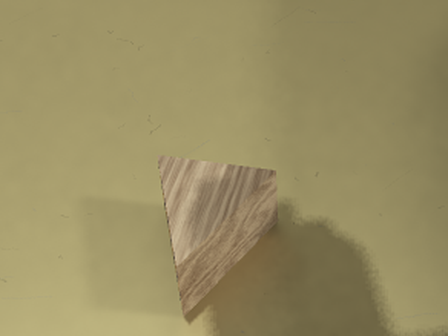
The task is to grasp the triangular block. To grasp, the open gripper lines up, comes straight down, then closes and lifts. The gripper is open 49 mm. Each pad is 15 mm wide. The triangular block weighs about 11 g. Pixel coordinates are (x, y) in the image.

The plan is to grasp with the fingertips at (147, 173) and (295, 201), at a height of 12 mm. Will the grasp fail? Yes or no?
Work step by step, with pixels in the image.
Way in: clear.
The fingers overlap it by 10 mm from their tips.
Width at the pads: 37 mm
Once gripped, the pads press on it head-on.
Weight: about 11 g
Center of mass: (206, 221), 13 mm horizontally from the middle of where it's gripped
The pads can hold that.
Answer: No
